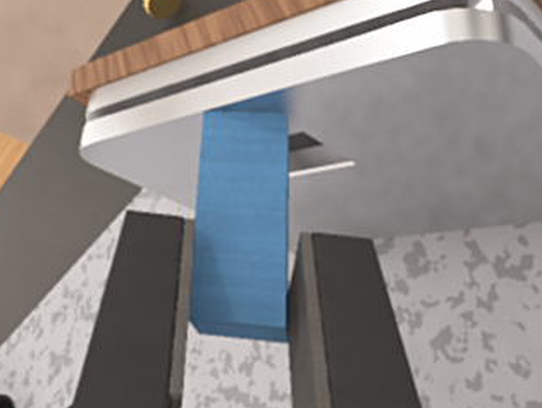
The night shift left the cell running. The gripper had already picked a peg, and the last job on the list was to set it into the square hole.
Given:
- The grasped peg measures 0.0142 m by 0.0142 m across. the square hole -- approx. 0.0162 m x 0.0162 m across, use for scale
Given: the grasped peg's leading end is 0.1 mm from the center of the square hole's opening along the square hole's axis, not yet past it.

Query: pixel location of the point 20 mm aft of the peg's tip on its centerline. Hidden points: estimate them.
(242, 243)

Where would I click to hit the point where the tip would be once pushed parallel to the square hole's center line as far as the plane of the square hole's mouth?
(247, 128)

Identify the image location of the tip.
(247, 129)

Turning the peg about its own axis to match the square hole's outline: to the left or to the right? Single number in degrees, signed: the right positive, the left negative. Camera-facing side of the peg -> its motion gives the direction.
-34

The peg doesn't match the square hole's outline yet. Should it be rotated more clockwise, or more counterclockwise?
It should be rotated more counterclockwise.

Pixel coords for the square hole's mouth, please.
(291, 156)

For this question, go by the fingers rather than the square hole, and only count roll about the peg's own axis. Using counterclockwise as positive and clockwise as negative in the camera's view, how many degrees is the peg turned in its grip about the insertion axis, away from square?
+9°

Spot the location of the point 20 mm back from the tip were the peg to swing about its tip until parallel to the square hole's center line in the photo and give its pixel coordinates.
(242, 243)

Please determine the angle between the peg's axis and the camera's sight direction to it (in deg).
66 degrees

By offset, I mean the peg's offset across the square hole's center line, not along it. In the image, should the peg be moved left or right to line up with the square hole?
Right

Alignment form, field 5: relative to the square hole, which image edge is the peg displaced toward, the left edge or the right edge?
Left edge

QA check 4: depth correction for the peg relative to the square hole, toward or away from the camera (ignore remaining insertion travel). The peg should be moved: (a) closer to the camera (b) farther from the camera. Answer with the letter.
b

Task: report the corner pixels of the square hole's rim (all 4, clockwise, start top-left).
(230, 149), (302, 133), (352, 163), (281, 177)
